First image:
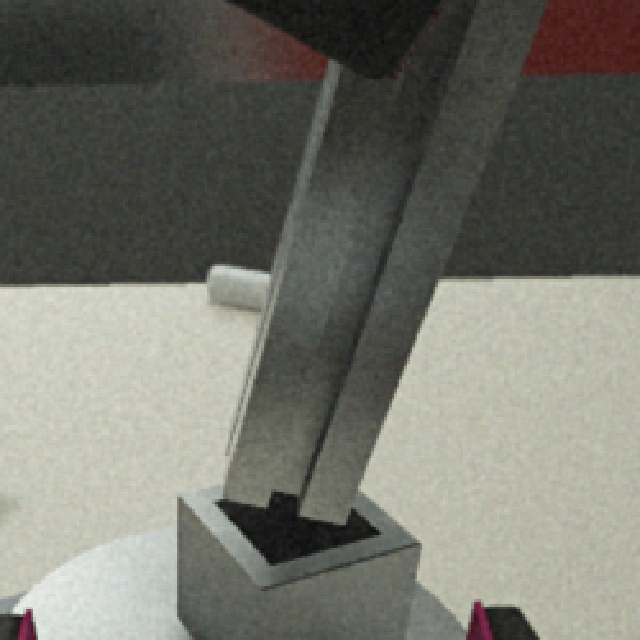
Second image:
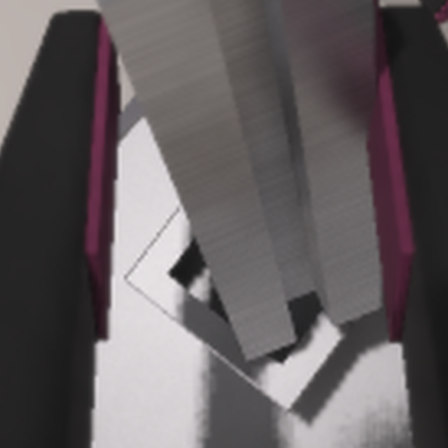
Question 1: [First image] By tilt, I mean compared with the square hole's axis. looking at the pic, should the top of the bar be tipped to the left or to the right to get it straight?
left
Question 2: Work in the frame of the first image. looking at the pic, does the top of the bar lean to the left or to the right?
right
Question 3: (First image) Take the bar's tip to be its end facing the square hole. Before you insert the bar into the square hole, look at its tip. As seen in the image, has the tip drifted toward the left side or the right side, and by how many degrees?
The left side, 12 degrees
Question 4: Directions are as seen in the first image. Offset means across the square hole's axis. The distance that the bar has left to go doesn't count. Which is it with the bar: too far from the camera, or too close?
Too close to the camera, 2.2 mm.
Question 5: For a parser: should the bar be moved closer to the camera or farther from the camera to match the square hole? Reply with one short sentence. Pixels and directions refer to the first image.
It should be moved farther from the camera.
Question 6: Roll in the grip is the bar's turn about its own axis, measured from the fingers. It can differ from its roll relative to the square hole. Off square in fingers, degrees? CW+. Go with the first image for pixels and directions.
-21°
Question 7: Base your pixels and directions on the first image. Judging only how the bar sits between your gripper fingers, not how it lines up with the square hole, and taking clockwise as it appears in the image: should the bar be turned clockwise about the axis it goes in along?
Yes
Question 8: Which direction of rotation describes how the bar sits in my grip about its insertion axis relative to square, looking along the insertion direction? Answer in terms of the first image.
Counterclockwise
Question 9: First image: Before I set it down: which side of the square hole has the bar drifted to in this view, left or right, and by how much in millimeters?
Left, 2.5 millimeters
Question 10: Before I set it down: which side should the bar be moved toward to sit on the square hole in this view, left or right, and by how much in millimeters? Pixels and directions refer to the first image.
Right, 2.5 millimeters
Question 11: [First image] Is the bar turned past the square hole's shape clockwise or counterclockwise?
clockwise
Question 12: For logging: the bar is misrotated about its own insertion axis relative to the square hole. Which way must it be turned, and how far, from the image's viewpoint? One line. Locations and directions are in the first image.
counterclockwise 30 degrees
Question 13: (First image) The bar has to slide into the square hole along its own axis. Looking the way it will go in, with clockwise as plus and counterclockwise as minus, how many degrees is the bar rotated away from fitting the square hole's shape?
+30°
